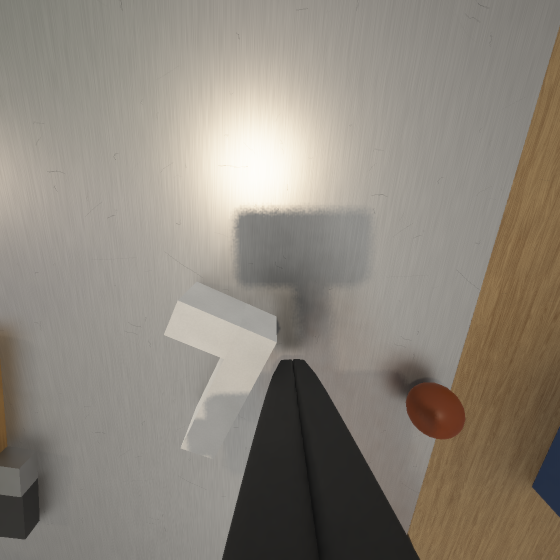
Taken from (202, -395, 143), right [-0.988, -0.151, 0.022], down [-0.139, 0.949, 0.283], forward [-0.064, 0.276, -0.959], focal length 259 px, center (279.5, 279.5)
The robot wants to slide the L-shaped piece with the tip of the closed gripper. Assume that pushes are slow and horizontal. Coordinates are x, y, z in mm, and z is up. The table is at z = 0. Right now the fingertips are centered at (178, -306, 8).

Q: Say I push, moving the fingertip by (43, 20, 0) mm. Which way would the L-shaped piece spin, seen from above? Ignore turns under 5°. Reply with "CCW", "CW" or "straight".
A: CW

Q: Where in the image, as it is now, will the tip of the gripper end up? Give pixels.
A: (218, 382)
